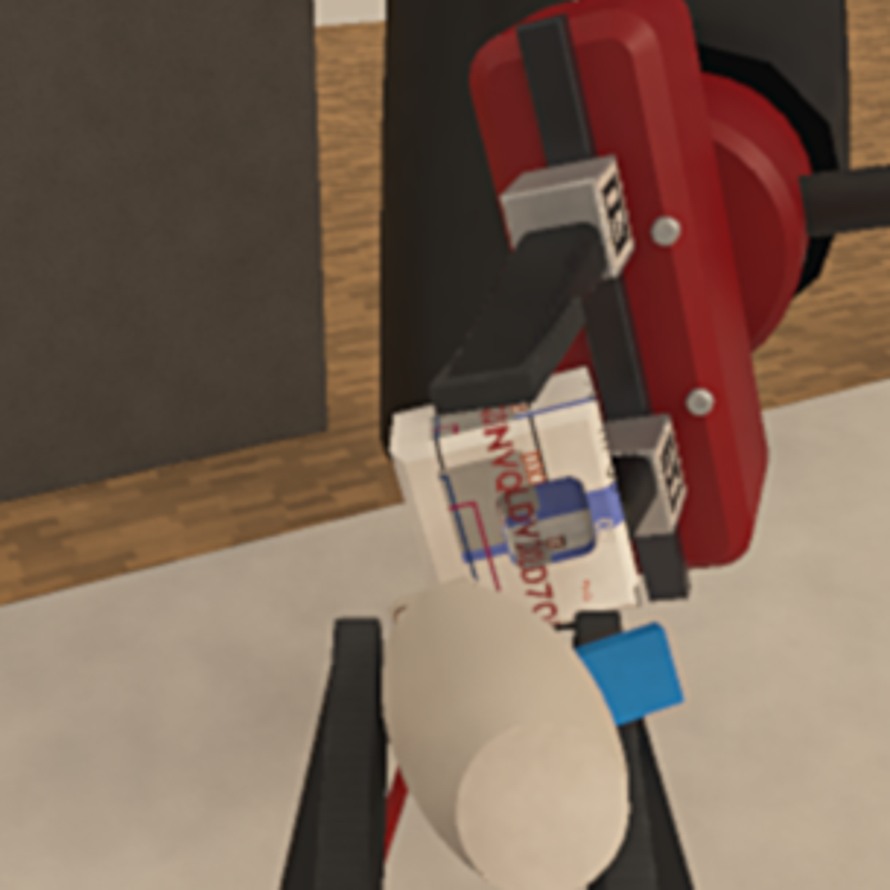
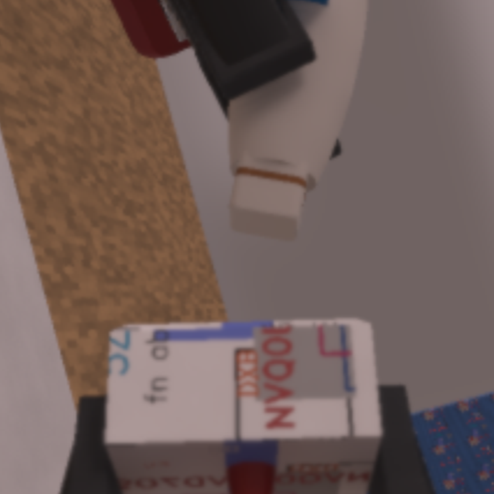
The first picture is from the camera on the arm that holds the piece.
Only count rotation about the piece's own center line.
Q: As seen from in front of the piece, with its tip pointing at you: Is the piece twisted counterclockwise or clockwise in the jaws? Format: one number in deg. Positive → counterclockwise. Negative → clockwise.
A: -15
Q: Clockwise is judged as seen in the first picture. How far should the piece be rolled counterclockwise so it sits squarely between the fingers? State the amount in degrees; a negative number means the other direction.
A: -15
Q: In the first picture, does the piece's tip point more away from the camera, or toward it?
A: Away
